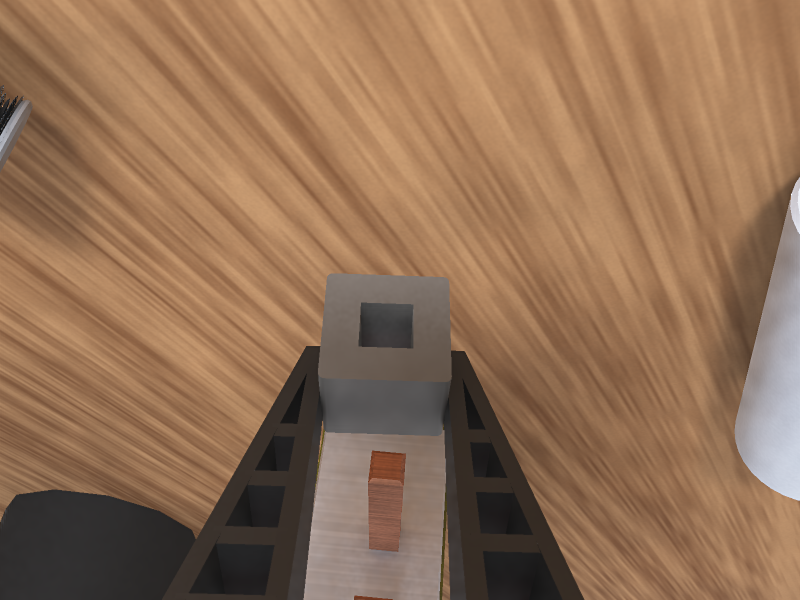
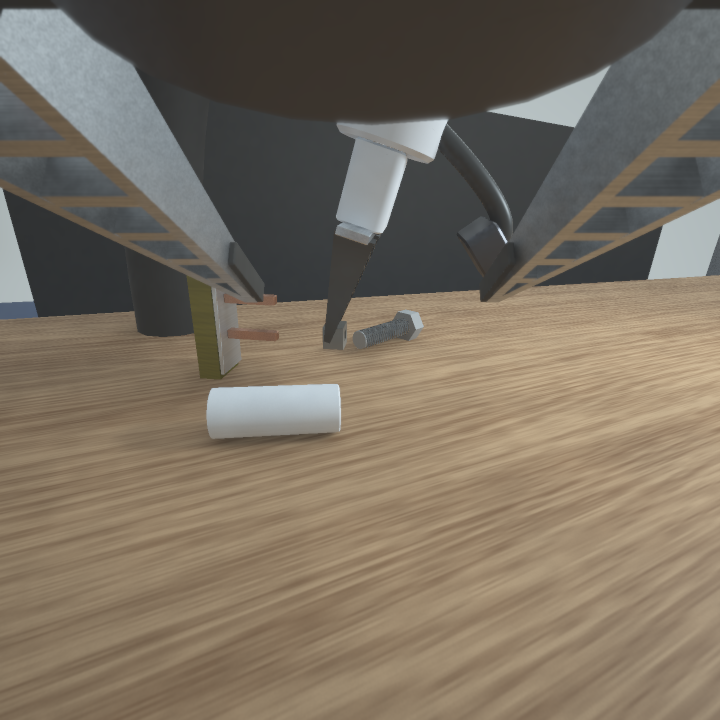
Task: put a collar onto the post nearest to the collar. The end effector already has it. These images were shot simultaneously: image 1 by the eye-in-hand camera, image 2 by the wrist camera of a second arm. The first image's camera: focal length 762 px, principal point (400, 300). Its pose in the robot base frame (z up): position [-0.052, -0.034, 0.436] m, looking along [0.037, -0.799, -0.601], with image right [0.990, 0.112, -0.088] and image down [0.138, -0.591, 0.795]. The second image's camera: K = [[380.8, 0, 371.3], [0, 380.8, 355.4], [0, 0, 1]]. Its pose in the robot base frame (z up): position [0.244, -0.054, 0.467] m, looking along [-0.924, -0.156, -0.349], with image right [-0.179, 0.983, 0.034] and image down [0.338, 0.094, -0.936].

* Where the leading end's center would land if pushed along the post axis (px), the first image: (382, 482)
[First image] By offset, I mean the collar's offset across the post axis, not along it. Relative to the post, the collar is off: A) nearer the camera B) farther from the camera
A
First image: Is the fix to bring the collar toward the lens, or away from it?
Away from the lens, 3.7 mm.
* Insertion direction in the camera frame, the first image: [-0.03, 0.60, 0.80]
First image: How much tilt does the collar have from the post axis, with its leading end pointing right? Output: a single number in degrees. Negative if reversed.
0
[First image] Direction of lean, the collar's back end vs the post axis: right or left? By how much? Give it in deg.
0 degrees
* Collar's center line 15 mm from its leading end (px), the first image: (386, 332)
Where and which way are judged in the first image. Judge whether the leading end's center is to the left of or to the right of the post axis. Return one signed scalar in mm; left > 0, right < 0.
0.9
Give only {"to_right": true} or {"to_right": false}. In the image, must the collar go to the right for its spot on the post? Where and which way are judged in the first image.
{"to_right": true}
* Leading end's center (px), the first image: (384, 383)
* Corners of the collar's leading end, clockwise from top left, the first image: (331, 334), (440, 337), (442, 436), (322, 433)
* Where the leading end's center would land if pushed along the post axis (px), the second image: (277, 331)
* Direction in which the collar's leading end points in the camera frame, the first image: [-0.03, 0.60, 0.80]
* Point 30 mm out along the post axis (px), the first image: (389, 395)
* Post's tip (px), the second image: (277, 335)
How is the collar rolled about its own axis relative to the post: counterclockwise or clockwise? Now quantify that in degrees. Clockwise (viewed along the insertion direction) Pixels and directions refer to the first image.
Counterclockwise, 4 degrees
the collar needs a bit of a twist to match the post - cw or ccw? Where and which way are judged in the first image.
cw
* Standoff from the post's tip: 40.3 mm
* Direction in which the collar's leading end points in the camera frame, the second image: [-0.99, -0.07, 0.08]
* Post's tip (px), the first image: (387, 466)
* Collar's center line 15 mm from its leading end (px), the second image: (342, 335)
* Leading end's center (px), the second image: (325, 334)
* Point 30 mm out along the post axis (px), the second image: (312, 338)
